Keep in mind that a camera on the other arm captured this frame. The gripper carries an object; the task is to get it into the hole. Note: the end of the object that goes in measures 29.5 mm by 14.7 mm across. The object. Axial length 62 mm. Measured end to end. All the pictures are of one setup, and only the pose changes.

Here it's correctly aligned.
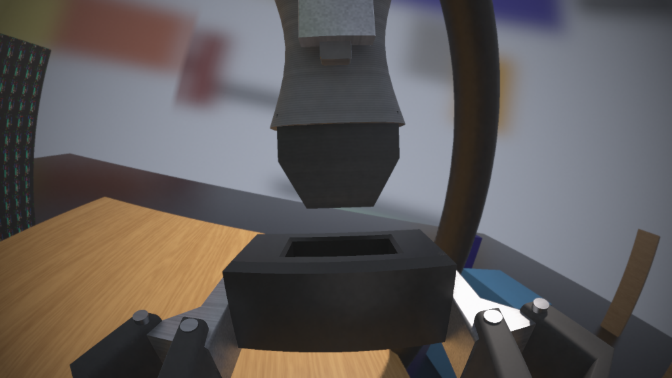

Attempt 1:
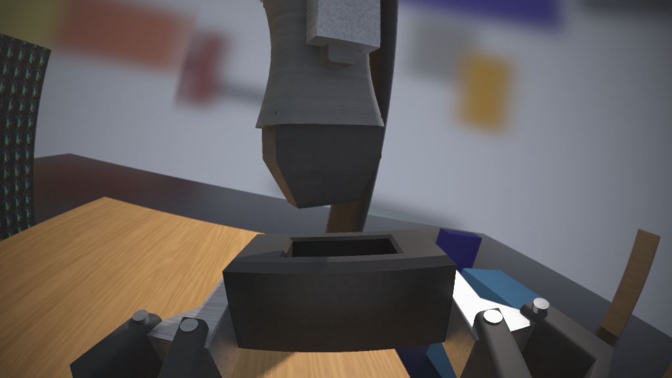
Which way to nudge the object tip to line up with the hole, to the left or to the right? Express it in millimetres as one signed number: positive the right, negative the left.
5
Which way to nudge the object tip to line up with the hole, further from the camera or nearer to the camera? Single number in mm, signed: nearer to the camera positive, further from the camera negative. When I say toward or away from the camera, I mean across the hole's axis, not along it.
3
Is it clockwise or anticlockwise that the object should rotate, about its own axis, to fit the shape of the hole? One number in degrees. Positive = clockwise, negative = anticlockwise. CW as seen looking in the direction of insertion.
27
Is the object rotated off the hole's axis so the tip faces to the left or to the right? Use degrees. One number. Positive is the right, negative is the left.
-1
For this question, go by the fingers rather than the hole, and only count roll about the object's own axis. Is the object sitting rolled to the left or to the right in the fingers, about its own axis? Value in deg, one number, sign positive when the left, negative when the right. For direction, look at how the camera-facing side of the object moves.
0
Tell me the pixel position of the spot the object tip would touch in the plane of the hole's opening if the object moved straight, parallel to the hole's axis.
[324, 243]

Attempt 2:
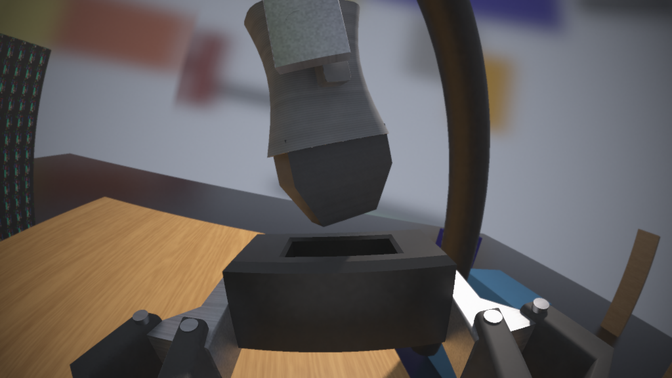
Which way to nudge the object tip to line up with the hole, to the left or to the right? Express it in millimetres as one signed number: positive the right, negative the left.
-1
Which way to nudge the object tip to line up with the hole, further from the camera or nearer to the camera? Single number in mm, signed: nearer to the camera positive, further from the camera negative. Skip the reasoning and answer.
5
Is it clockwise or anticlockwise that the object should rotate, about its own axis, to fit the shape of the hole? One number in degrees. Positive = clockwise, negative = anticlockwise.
27
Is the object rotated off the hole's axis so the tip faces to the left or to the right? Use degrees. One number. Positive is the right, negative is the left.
10
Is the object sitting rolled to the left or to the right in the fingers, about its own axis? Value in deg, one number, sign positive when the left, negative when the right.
-27
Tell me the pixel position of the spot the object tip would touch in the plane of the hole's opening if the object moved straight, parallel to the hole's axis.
[344, 240]

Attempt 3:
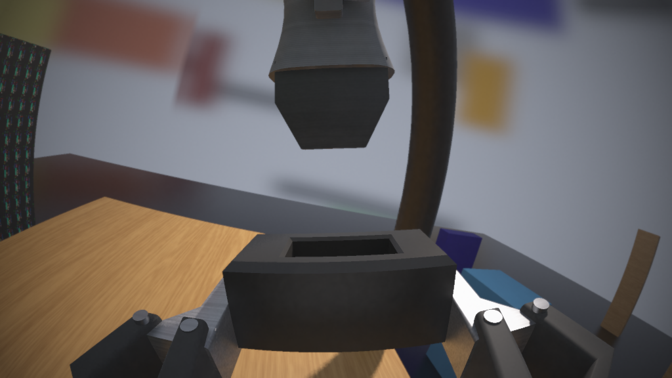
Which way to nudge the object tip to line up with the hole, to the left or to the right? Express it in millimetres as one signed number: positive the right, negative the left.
1
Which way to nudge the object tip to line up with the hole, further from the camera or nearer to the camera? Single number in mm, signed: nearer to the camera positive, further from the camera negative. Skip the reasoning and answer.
4
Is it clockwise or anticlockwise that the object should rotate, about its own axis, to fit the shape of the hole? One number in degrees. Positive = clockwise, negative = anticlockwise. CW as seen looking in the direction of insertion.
-1
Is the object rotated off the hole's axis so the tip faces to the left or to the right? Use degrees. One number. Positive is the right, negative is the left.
0
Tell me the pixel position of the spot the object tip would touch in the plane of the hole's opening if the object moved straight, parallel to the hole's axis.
[336, 241]
